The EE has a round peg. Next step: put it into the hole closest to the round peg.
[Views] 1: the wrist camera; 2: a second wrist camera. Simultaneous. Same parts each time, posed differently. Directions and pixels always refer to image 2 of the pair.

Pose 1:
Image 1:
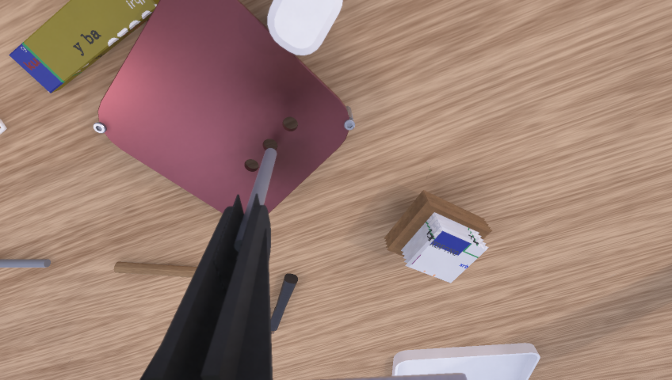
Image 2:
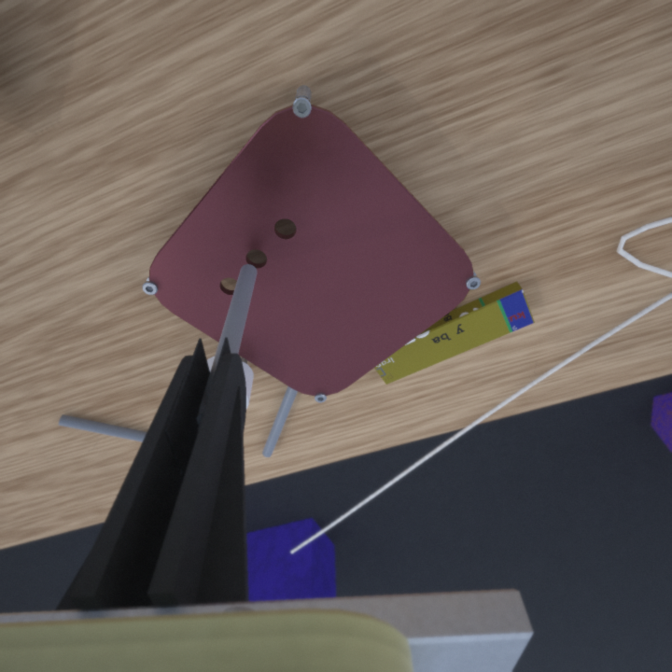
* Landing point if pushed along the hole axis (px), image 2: (251, 259)
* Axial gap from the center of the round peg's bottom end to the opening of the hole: 9 mm

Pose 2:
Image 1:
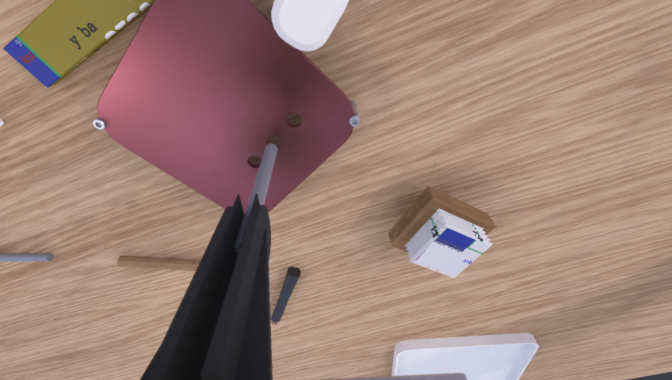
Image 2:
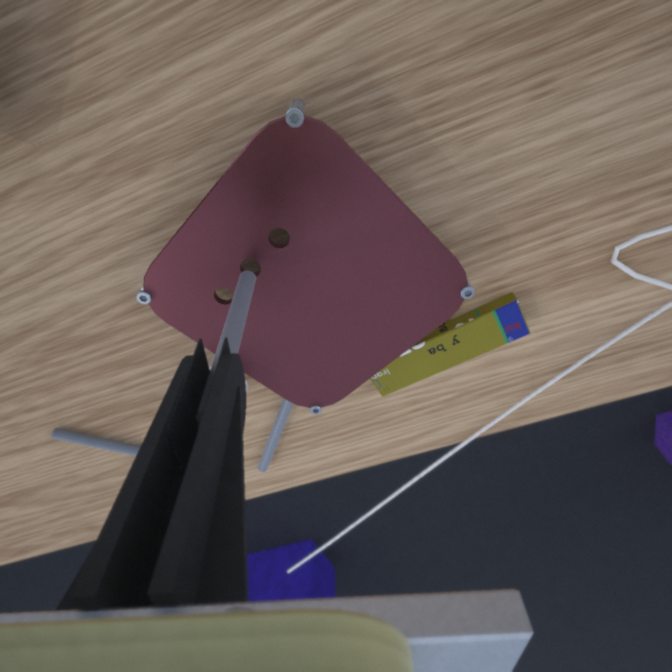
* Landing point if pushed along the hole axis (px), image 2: (250, 268)
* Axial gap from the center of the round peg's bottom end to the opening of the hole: 7 mm
